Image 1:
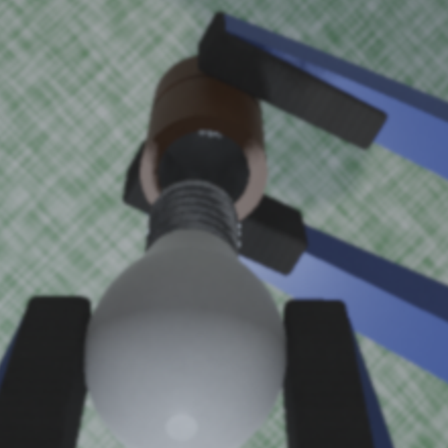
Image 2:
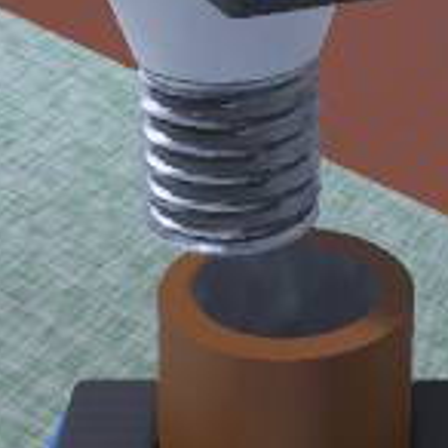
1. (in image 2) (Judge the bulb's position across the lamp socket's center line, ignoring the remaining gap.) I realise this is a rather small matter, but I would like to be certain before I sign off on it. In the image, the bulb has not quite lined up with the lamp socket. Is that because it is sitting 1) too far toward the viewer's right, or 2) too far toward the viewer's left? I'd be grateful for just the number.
2
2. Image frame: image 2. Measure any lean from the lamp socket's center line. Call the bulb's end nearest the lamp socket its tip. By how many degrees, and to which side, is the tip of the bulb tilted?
2° to the right
